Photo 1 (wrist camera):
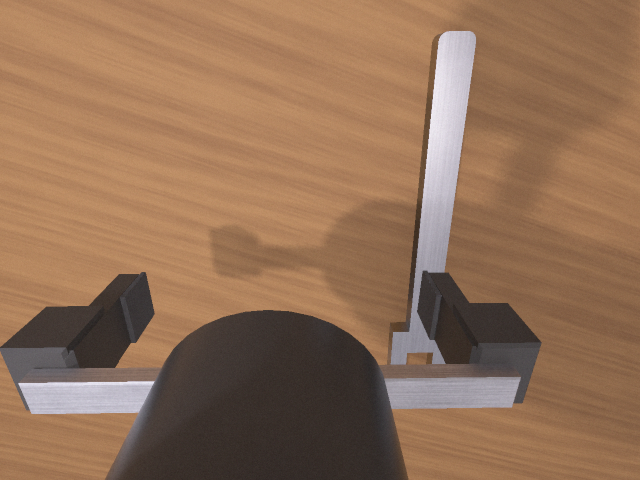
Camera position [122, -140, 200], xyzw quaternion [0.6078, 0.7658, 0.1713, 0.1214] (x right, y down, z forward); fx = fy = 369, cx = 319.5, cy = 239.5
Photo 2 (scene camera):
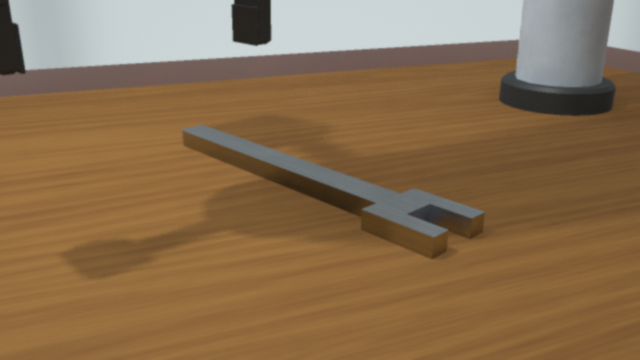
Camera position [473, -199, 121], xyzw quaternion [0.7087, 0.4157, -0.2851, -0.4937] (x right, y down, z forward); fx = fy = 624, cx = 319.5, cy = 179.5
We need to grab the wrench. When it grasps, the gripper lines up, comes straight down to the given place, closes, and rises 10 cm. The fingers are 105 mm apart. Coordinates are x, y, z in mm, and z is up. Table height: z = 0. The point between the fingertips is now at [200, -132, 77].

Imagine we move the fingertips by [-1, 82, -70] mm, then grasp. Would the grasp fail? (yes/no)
no

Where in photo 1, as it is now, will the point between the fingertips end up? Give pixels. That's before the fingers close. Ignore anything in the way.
[430, 252]

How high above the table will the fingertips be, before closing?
7 mm

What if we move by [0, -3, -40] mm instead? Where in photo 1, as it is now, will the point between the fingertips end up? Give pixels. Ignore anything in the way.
[285, 247]

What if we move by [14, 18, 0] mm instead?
[321, 329]

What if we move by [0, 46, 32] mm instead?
[418, 370]

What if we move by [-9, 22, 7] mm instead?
[346, 293]
